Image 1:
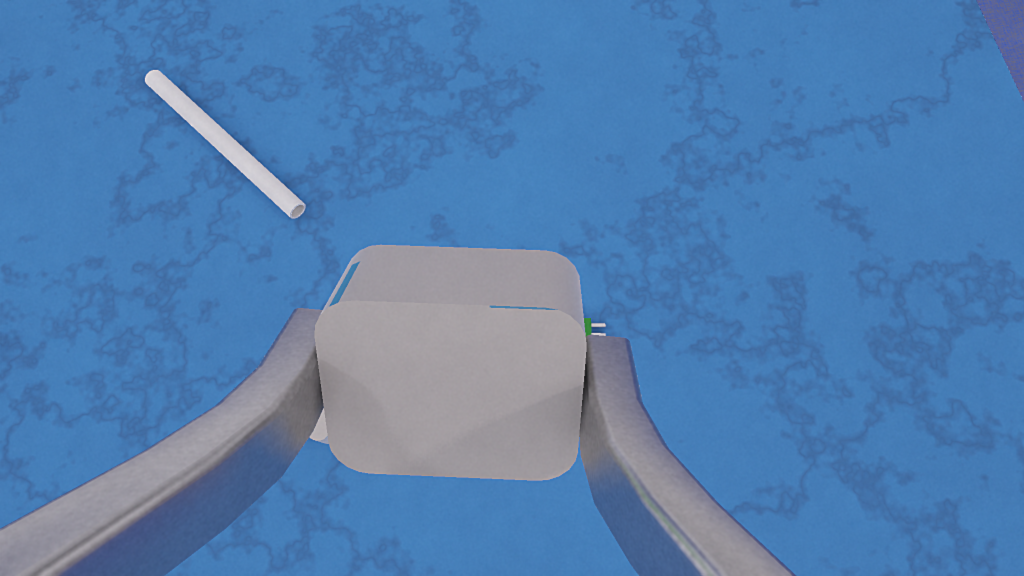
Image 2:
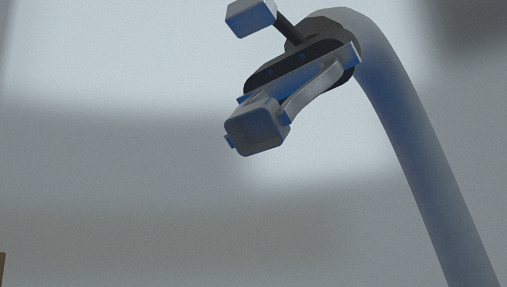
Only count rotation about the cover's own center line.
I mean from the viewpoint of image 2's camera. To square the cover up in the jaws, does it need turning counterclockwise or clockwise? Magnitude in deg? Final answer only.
3.6 degrees counterclockwise
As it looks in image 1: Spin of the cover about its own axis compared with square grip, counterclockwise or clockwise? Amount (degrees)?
3.6 degrees counterclockwise
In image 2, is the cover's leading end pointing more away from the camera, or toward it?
toward
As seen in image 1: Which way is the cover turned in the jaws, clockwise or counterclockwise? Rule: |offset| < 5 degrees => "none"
none
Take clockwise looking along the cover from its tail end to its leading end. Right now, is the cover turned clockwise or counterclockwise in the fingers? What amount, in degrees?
3.6 degrees counterclockwise
